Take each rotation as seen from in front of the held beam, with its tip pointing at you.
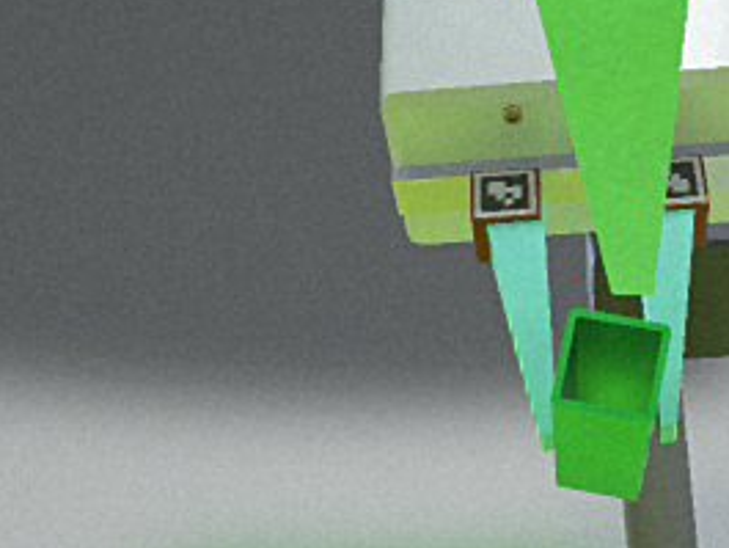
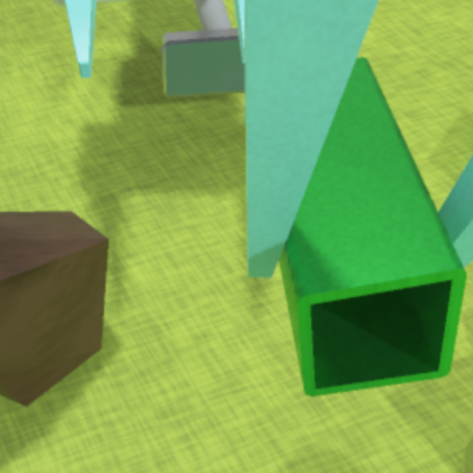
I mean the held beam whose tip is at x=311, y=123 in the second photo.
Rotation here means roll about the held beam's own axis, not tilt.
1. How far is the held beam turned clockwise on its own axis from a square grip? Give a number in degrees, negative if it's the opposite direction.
14.9
